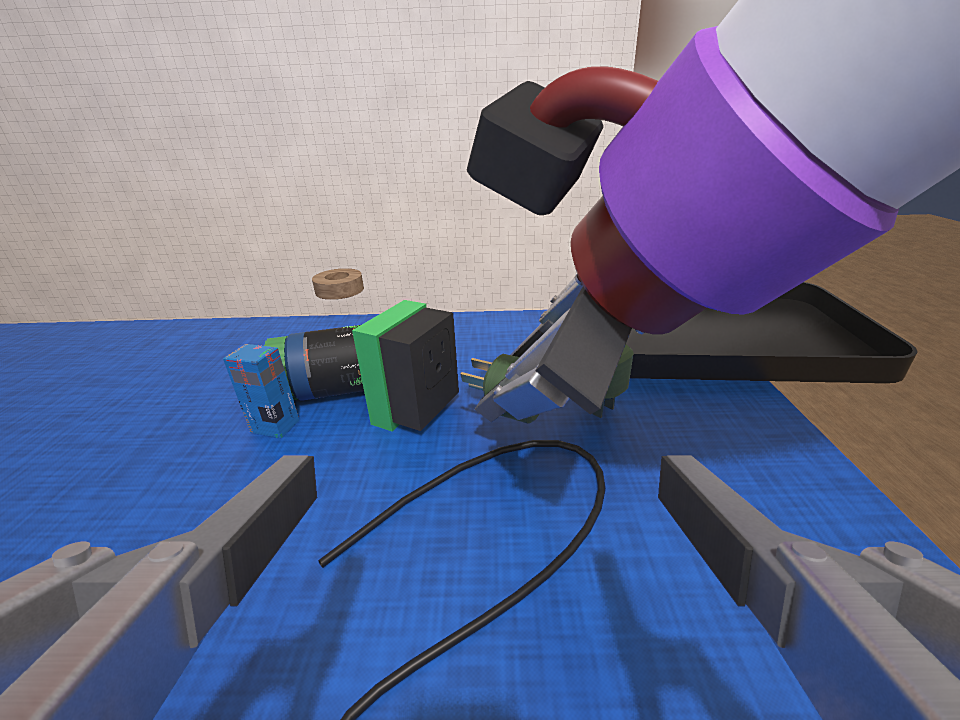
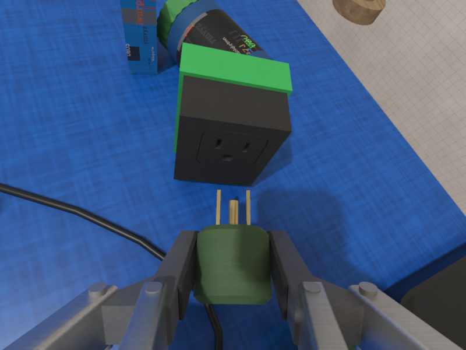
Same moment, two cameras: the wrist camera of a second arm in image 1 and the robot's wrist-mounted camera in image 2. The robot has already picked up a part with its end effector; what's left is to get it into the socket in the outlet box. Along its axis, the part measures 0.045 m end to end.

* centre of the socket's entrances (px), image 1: (437, 358)
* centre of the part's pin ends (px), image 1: (468, 375)
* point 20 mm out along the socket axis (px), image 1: (467, 365)
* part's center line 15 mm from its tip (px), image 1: (490, 381)
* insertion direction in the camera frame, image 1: [-0.89, -0.20, 0.40]
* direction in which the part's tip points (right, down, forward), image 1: [-0.88, -0.21, 0.42]
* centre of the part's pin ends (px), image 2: (233, 196)
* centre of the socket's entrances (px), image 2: (230, 151)
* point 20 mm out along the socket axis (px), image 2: (230, 192)
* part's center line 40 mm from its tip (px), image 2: (232, 290)
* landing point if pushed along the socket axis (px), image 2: (233, 162)
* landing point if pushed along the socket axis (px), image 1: (442, 369)
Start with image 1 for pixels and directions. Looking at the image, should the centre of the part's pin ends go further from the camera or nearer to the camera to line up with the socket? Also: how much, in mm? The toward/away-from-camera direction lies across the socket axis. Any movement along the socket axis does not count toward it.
nearer, 8.2 mm
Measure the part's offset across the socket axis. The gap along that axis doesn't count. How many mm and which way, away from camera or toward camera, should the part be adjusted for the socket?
8.2 mm toward the camera.
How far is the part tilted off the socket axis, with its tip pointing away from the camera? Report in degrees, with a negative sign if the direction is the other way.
0.8
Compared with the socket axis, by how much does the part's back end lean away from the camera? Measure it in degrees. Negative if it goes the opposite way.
-0.8
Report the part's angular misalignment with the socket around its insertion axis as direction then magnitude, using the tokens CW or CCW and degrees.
CCW 13.5
